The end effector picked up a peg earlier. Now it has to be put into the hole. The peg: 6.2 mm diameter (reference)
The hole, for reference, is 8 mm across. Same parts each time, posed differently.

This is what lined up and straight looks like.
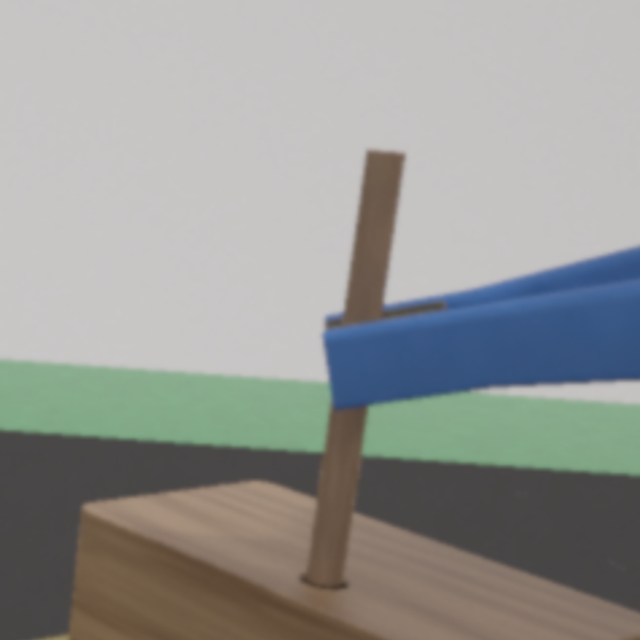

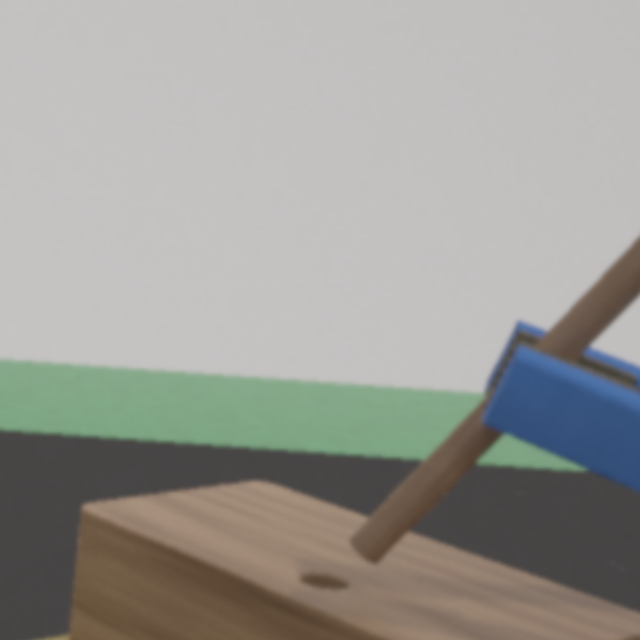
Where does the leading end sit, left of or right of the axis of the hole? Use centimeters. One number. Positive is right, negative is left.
0.56
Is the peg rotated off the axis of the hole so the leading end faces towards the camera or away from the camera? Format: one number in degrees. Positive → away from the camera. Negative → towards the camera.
6
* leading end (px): [363, 550]
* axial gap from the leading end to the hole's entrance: 0.61 cm

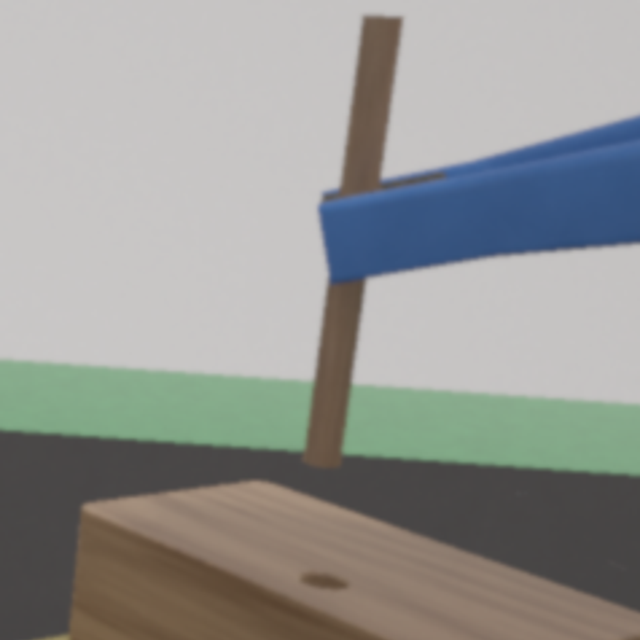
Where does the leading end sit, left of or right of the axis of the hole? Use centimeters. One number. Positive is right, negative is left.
-0.31
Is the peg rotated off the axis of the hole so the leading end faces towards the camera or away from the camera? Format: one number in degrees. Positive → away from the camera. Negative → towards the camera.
2
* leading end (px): [321, 462]
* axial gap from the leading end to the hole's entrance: 2.03 cm

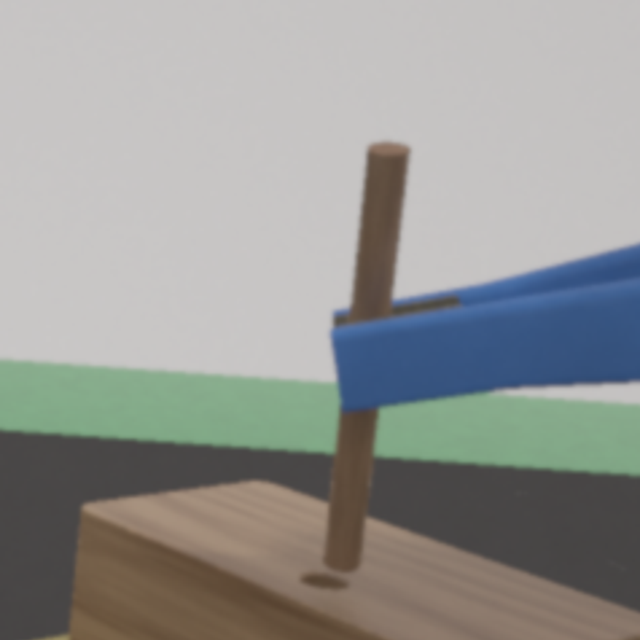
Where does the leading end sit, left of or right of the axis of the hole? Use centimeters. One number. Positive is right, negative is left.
0.24
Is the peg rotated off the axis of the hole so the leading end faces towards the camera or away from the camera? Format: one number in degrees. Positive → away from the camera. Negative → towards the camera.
15
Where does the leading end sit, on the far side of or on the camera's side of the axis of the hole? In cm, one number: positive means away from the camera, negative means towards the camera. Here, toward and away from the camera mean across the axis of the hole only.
-0.10
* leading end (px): [341, 562]
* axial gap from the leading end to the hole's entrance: 0.39 cm

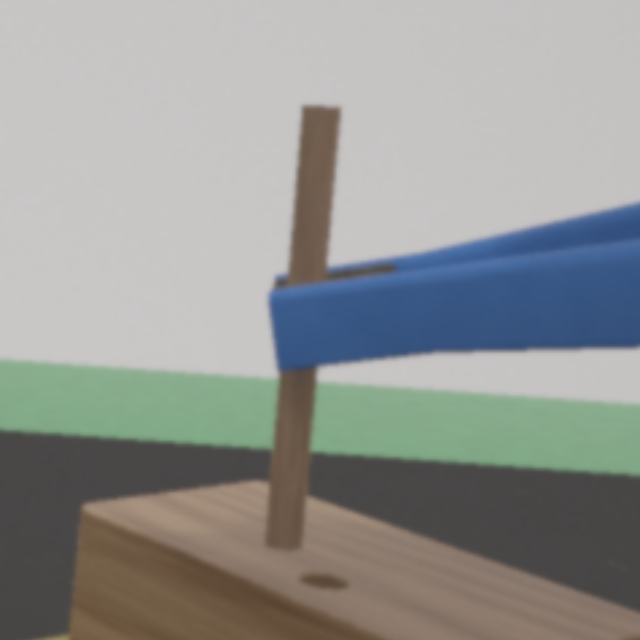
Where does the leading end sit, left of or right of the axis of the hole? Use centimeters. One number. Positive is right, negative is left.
-0.74
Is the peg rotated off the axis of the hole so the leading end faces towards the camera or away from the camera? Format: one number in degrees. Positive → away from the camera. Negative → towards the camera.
-2
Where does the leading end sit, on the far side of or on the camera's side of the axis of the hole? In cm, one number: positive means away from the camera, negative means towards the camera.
-0.46
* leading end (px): [283, 545]
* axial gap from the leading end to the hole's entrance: 0.64 cm

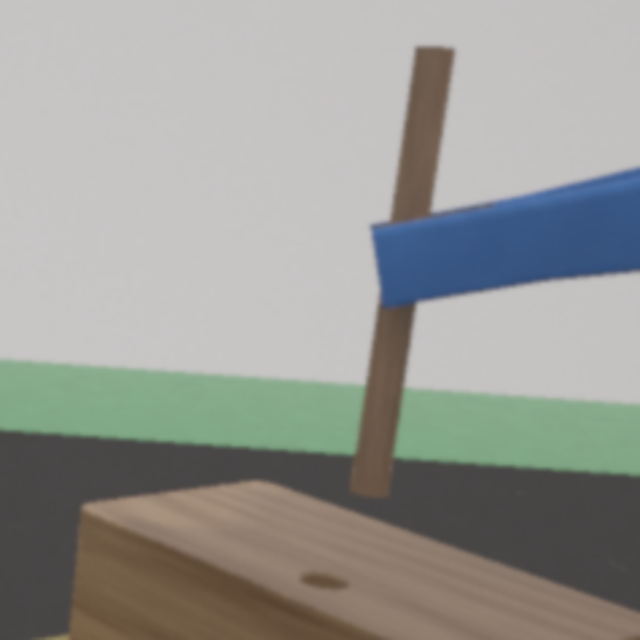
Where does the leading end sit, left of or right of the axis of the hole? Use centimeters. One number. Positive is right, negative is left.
0.51
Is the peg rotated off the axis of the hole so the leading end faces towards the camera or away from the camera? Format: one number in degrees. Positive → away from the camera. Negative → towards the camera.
-2
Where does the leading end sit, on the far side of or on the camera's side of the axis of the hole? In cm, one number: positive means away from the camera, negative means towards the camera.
-0.01
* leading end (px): [368, 492]
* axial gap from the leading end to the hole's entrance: 1.63 cm

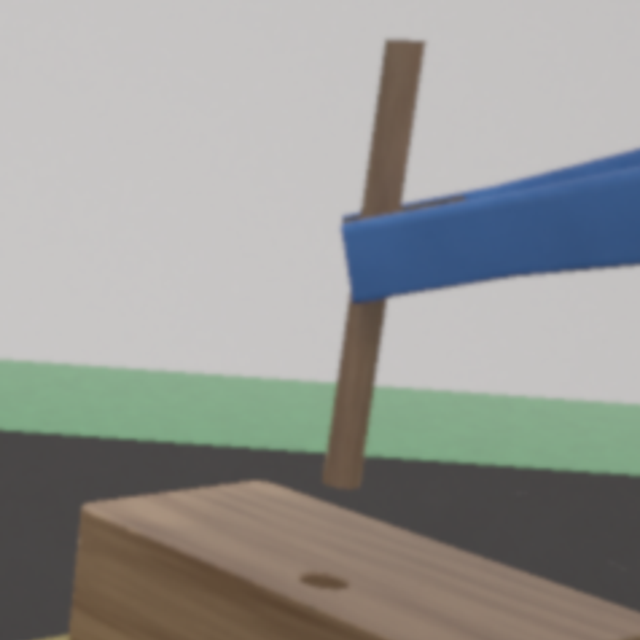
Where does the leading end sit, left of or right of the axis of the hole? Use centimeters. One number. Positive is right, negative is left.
0.05
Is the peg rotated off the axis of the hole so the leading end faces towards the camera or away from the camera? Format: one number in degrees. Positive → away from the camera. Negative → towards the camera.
0
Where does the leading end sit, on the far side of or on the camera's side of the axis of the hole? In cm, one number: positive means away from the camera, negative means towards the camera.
0.05
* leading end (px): [341, 483]
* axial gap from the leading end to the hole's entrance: 1.70 cm

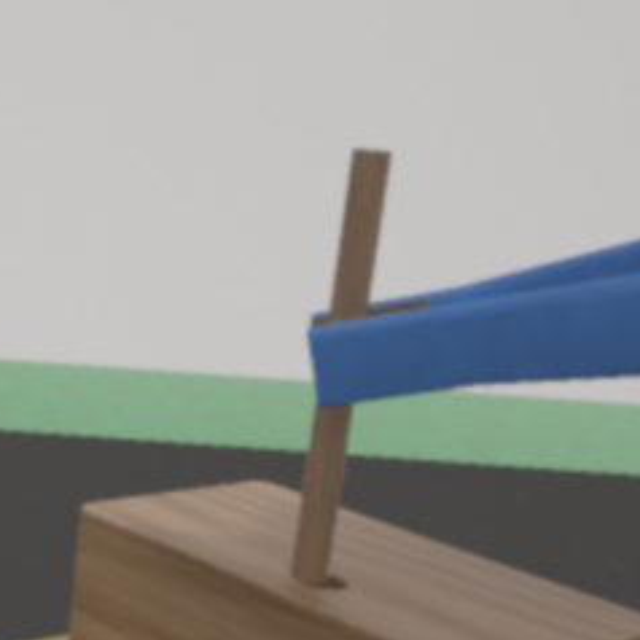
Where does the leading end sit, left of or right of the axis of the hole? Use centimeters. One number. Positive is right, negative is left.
-0.26
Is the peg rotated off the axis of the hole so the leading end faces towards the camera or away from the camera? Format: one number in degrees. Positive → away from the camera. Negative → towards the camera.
0
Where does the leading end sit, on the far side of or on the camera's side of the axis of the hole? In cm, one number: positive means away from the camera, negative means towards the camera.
0.01
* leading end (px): [308, 577]
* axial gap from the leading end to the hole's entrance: 0.02 cm
